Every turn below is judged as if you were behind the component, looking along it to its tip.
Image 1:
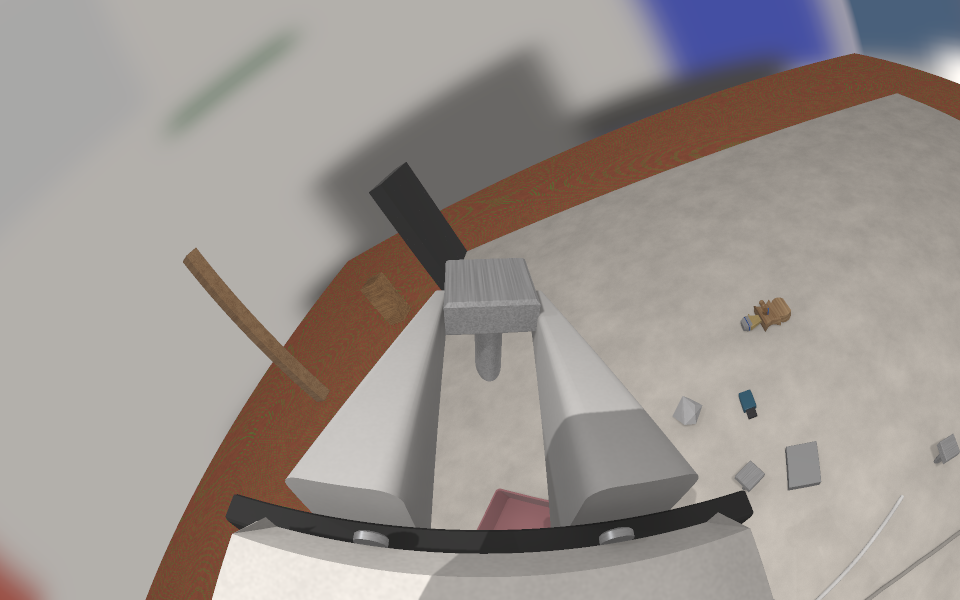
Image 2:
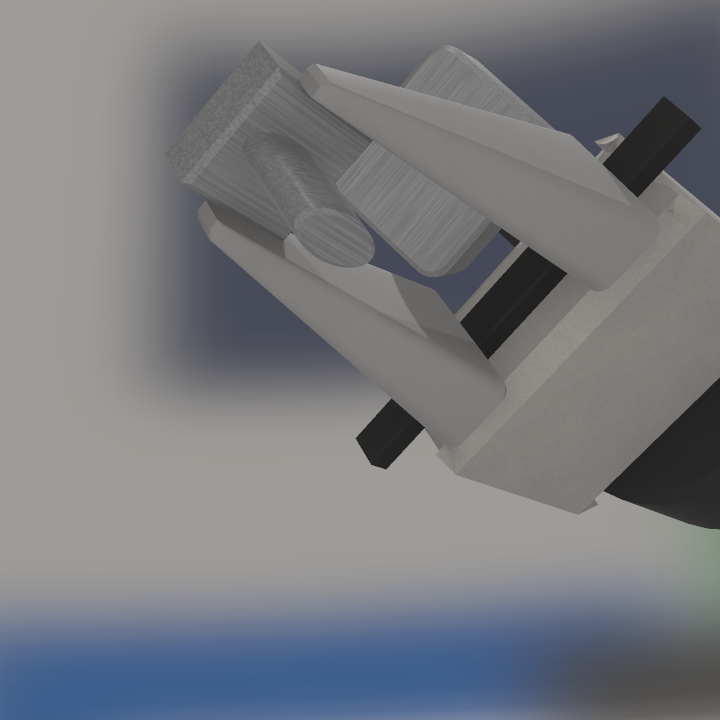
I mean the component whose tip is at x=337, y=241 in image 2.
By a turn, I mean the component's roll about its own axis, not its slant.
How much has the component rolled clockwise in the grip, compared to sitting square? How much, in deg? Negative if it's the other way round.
-4
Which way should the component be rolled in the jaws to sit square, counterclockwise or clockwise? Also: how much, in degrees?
clockwise, 4°
